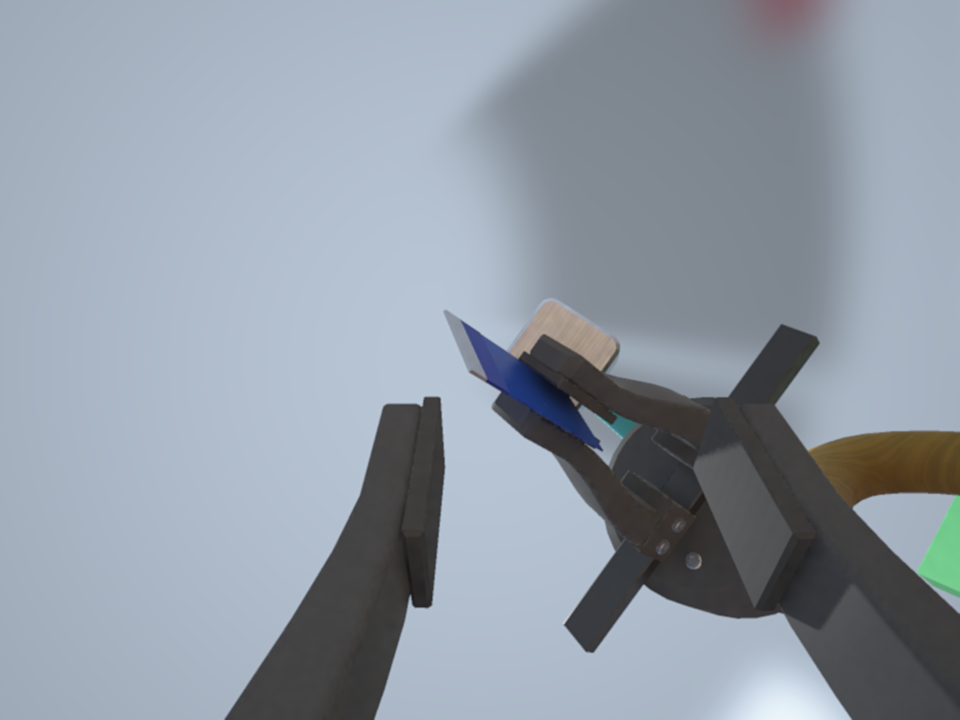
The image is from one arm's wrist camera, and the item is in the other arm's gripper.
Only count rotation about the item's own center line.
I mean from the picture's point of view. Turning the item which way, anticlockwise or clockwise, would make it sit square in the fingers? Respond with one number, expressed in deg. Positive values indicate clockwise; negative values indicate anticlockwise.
-17
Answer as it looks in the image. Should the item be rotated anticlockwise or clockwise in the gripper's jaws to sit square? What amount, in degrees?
17° anticlockwise
